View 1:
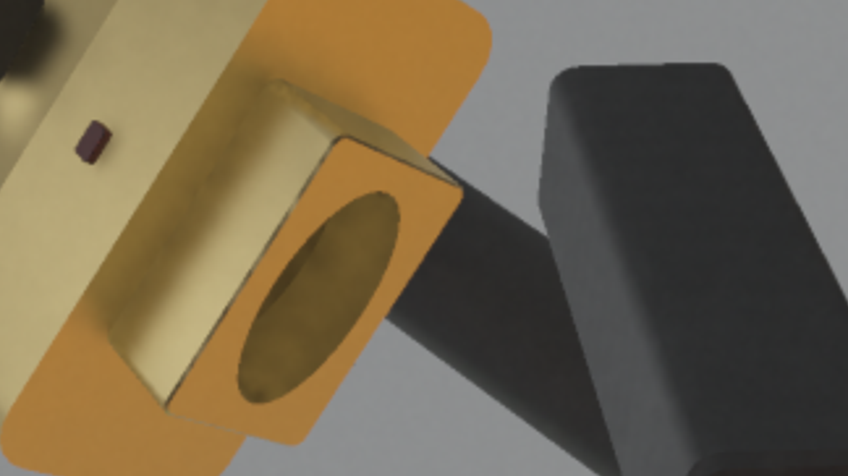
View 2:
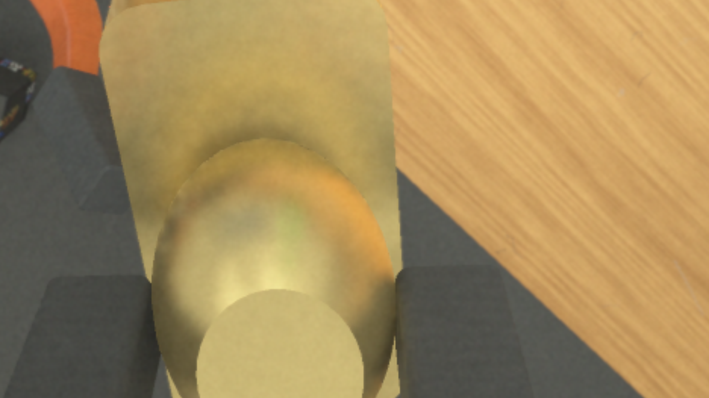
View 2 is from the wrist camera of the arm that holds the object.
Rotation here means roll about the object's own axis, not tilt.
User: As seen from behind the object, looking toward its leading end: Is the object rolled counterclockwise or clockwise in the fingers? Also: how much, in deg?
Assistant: 3.3° counterclockwise

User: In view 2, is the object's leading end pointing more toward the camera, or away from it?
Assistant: Away
